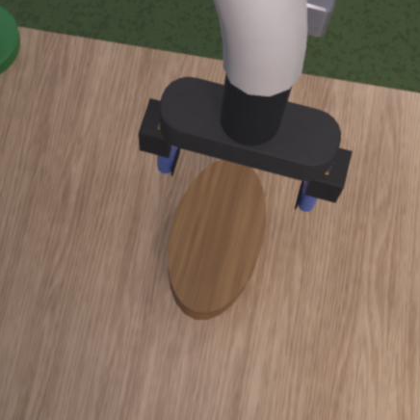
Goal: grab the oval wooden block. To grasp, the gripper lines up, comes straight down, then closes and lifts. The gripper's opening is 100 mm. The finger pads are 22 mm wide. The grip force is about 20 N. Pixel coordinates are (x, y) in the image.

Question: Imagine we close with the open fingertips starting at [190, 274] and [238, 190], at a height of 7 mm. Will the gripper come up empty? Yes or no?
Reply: Yes
